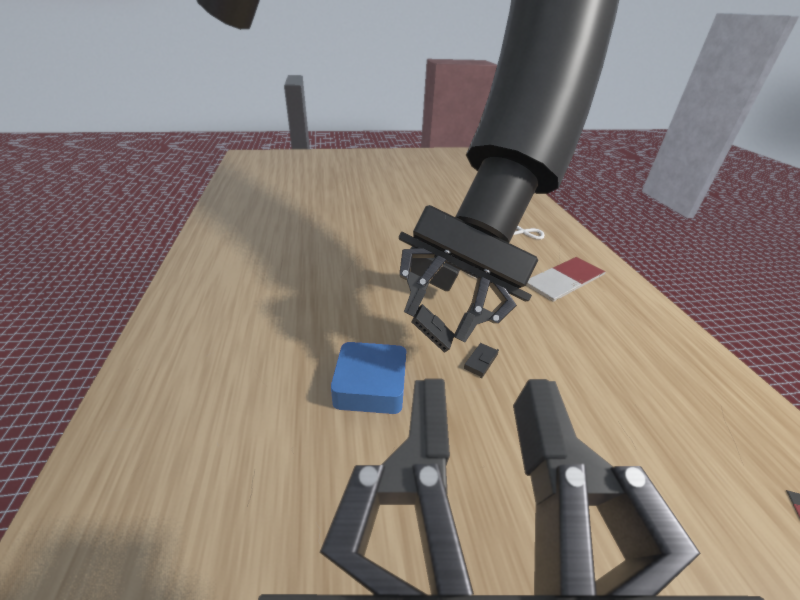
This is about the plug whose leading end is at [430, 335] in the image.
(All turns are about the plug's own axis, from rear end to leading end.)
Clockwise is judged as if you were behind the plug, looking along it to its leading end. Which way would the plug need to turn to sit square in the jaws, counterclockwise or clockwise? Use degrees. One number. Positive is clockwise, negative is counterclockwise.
+20

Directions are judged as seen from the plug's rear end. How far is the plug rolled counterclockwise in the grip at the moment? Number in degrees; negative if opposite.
+20
